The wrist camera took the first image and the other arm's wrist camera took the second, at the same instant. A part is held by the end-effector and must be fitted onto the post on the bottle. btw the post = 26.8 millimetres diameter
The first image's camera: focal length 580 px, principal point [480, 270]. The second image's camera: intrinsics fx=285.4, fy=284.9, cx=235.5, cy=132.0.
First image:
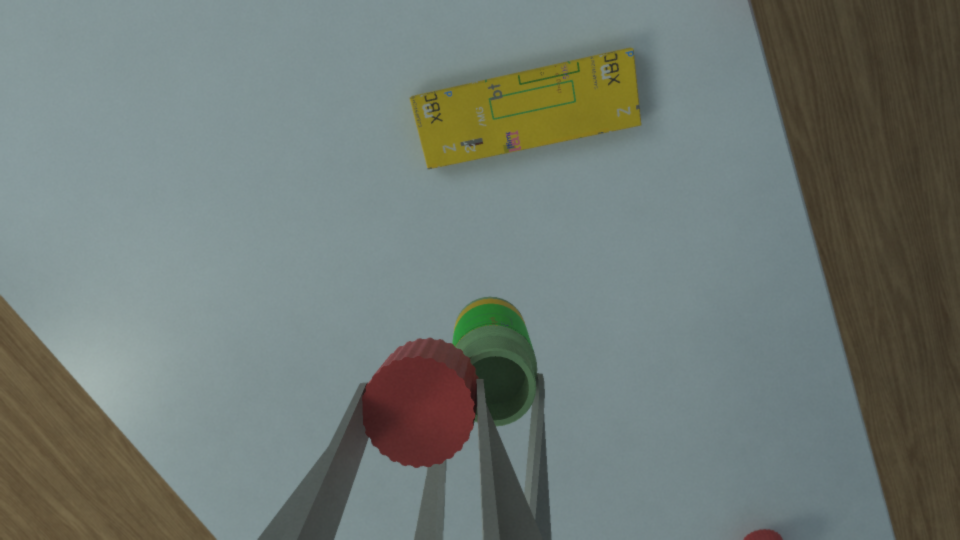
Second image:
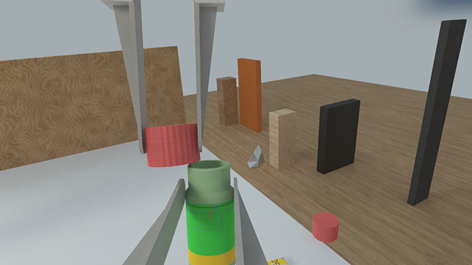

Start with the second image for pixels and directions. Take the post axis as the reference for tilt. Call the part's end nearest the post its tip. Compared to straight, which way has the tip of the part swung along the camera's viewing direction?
Toward the camera

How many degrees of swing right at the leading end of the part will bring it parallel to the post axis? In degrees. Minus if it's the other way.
-3

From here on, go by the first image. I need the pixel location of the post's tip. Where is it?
[495, 388]

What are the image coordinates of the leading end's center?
[428, 387]

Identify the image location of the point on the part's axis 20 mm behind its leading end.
[419, 408]

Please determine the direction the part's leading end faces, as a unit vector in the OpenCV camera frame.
[0.05, -0.11, 0.99]

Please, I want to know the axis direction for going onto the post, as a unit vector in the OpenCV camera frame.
[-0.01, -0.18, 0.98]

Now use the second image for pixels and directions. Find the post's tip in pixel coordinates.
[208, 164]

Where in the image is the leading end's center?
[174, 162]

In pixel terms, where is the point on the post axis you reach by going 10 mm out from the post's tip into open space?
[208, 148]

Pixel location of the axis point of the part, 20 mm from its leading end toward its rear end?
[171, 130]

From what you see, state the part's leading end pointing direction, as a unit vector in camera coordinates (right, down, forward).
[0.09, 0.99, 0.05]

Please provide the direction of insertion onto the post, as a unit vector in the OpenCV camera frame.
[0.02, 0.99, 0.12]

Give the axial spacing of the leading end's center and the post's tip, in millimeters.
2 mm

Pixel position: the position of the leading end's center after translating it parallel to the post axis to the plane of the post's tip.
[174, 165]

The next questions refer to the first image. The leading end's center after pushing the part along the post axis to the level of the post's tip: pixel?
[429, 385]
